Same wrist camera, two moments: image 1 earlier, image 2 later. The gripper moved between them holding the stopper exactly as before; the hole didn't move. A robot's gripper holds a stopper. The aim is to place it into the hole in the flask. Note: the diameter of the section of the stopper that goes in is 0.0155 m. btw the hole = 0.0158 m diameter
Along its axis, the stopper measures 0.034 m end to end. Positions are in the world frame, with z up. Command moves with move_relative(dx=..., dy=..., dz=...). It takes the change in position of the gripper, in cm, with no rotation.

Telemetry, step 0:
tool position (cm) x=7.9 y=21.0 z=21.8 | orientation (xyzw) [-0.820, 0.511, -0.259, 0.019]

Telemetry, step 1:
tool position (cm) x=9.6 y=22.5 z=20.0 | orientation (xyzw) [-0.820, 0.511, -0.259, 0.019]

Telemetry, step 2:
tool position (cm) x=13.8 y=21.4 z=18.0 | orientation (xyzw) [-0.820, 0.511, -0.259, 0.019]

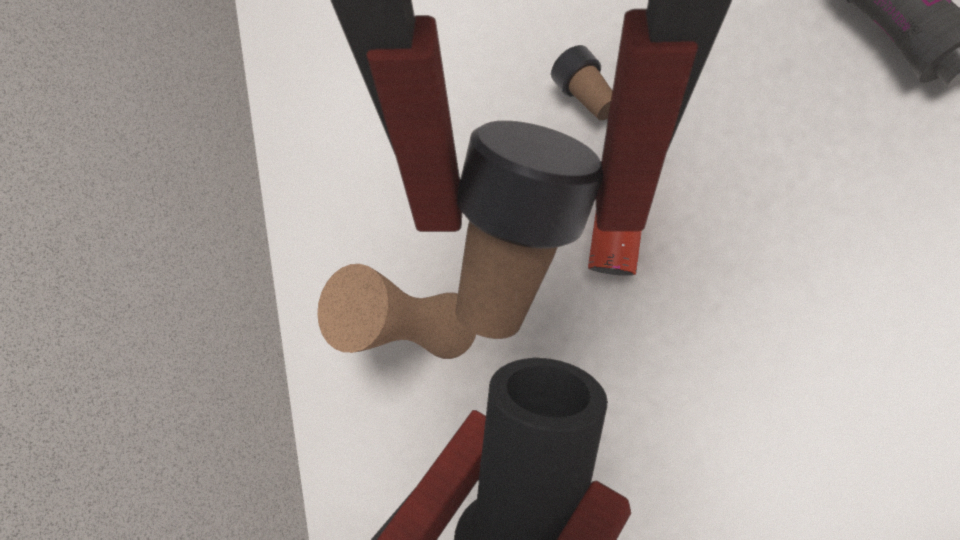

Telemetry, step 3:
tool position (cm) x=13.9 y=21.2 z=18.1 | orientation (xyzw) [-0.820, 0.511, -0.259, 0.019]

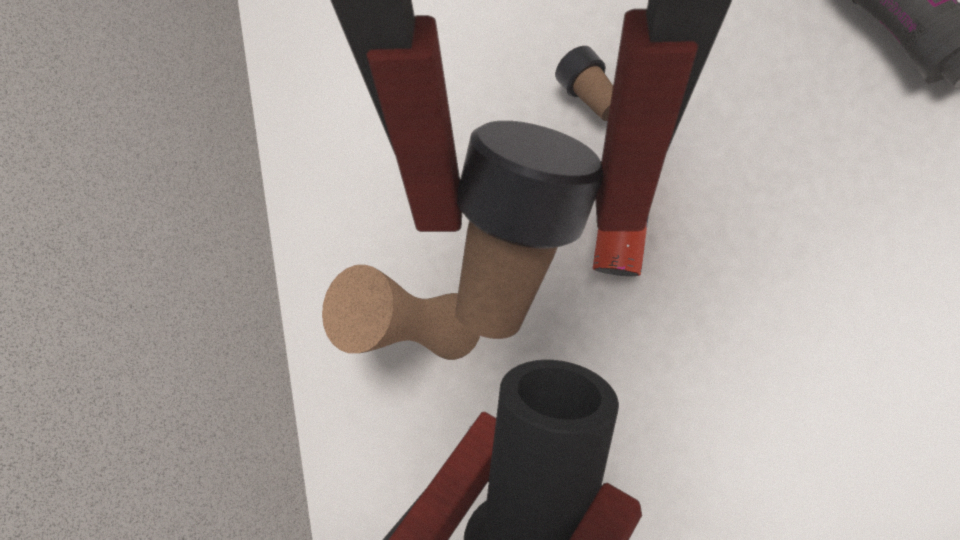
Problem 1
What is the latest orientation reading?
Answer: [-0.820, 0.511, -0.259, 0.019]
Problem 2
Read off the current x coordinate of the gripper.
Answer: 13.9 cm
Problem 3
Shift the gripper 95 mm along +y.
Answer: move_relative(dx=0.0, dy=9.5, dz=0.0)
